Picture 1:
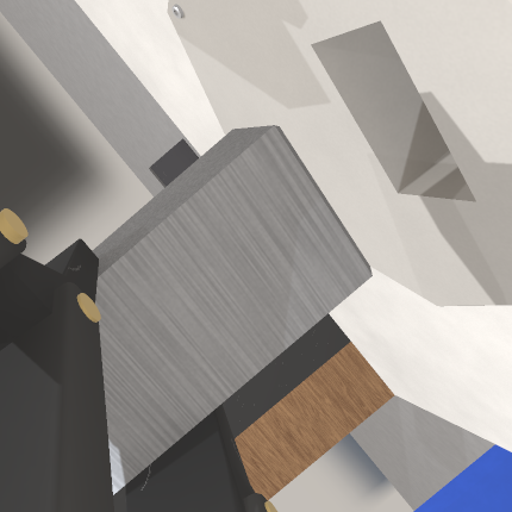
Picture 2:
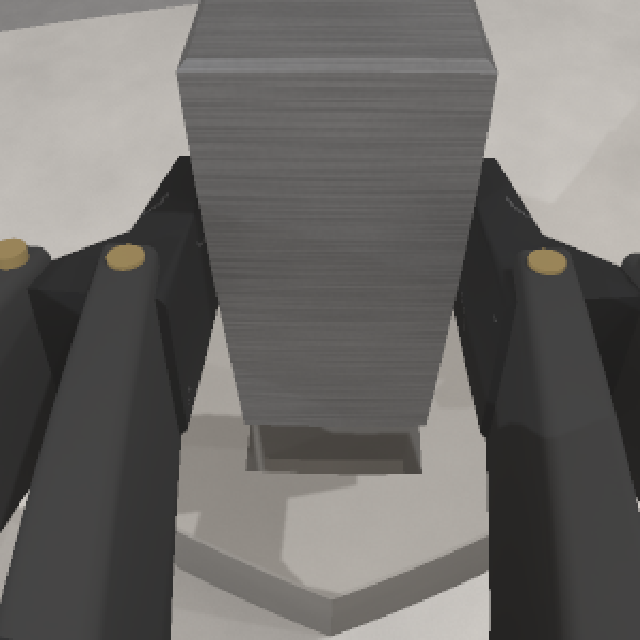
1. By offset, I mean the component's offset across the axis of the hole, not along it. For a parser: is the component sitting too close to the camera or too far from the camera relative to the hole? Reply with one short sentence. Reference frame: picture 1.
It is too close to the camera.
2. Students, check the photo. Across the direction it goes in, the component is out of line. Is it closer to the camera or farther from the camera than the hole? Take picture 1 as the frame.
Closer
